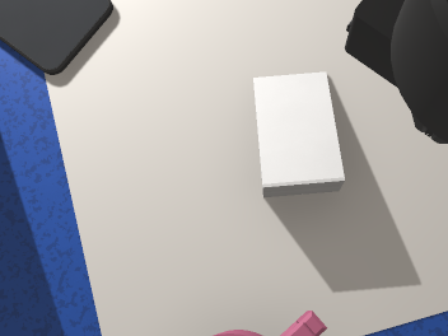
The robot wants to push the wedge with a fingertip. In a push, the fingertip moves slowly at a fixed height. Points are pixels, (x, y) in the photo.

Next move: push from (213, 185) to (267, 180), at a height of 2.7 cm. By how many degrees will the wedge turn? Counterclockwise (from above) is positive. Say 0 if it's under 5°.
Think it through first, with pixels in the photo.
In the photo, it goes mostly right.
The center of mass is at (297, 146). Projected to the push's height, it's at (298, 141).
The push's line passes below the center of mass.
Pushing right, below the center of mass, turns it counterclockwise.
Answer: 11
